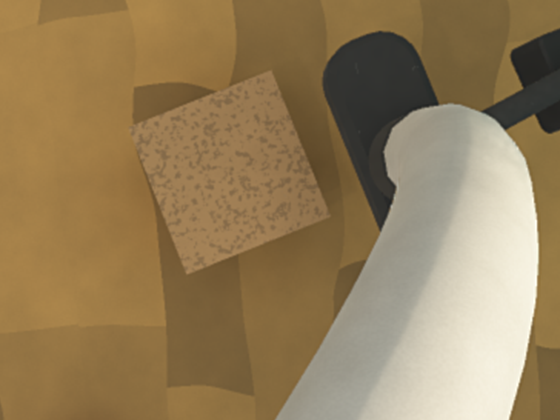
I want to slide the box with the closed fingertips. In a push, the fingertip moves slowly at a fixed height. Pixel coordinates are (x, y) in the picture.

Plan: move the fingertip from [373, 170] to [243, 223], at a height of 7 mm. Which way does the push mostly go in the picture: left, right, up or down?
left

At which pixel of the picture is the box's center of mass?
[227, 174]

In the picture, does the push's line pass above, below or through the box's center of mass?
Below it

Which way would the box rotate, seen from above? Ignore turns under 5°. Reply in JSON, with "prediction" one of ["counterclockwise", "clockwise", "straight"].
{"prediction": "clockwise"}
